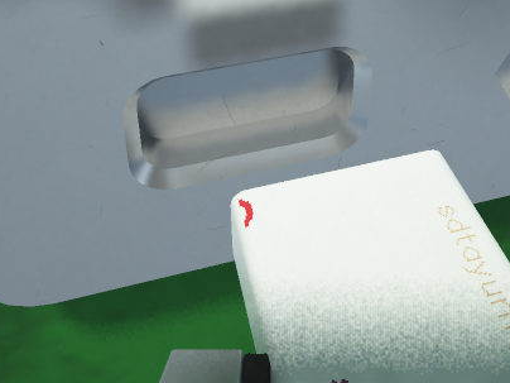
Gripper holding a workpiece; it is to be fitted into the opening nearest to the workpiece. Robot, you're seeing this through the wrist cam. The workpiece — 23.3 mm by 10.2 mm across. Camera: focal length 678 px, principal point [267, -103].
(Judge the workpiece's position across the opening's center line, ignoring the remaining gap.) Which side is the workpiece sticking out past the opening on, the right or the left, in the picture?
right
